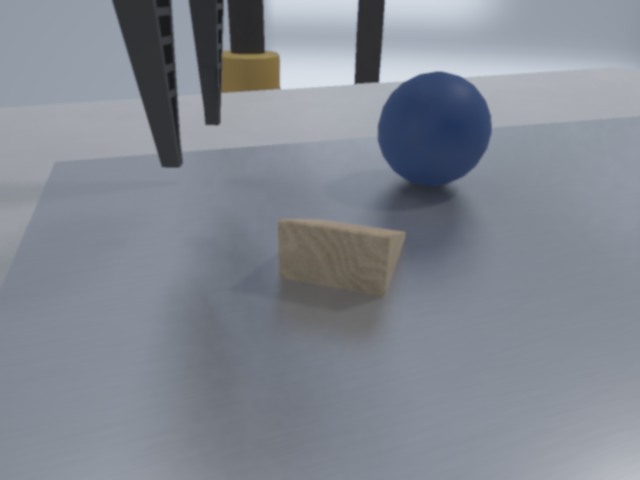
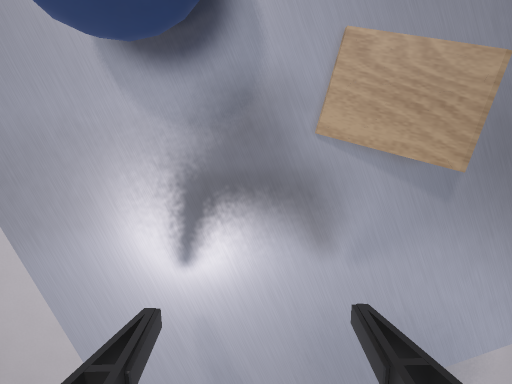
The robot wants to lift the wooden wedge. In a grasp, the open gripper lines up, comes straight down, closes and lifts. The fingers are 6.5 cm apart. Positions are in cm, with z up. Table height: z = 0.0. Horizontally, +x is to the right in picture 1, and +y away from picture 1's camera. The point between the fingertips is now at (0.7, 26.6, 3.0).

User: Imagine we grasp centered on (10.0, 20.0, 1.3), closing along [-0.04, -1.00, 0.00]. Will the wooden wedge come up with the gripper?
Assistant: No

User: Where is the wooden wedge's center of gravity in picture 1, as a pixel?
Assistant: (343, 245)
